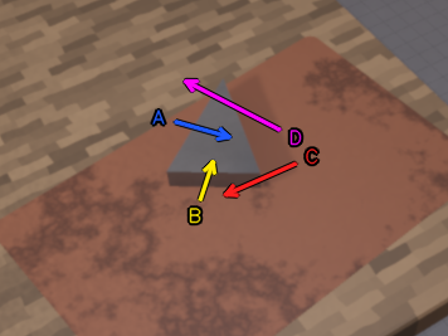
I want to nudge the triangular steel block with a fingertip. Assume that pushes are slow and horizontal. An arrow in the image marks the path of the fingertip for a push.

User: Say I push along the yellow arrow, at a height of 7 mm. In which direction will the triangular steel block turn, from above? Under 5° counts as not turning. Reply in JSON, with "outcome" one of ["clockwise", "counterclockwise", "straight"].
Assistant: {"outcome": "straight"}
